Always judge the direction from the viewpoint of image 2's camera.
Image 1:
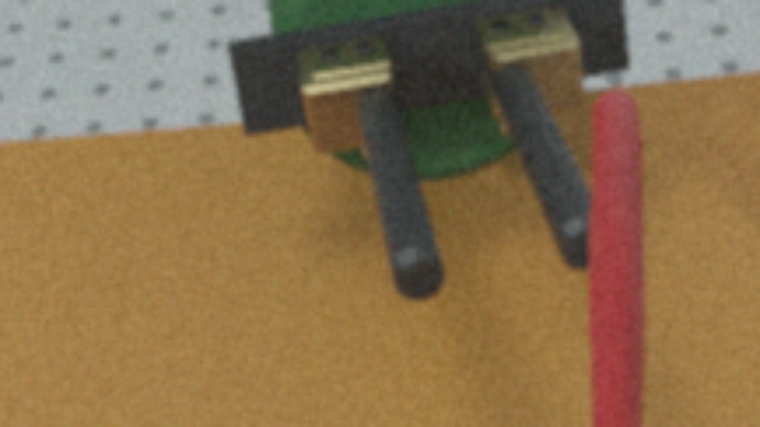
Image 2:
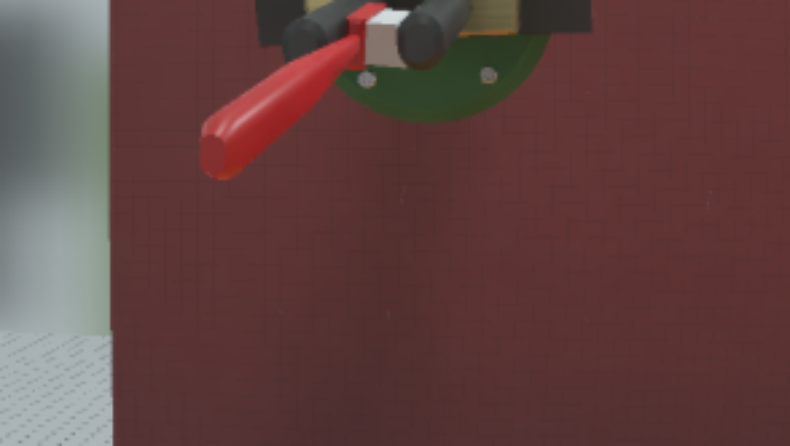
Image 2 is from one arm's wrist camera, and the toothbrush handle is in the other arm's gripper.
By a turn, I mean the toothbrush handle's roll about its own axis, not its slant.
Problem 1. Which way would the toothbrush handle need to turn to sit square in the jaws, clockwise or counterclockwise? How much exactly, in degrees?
Counterclockwise, 8 degrees
